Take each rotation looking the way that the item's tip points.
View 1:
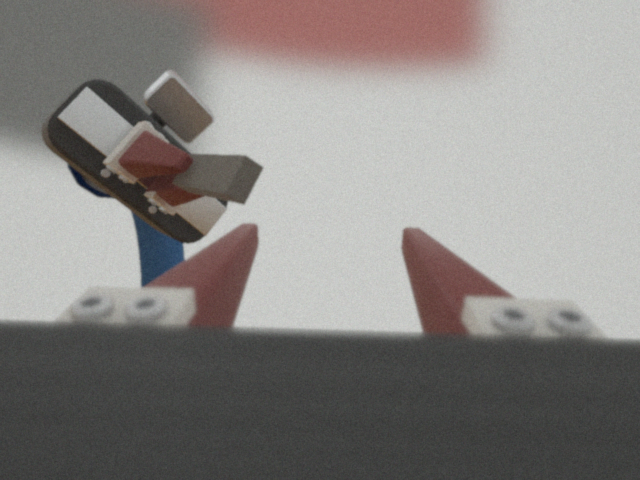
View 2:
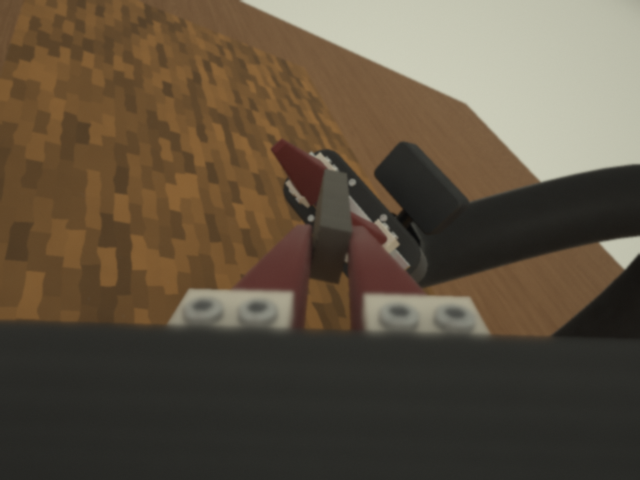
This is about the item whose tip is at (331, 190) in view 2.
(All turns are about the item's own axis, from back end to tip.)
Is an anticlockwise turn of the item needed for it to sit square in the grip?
yes
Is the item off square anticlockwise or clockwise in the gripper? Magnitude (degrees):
11° clockwise
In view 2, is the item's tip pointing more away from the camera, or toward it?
away
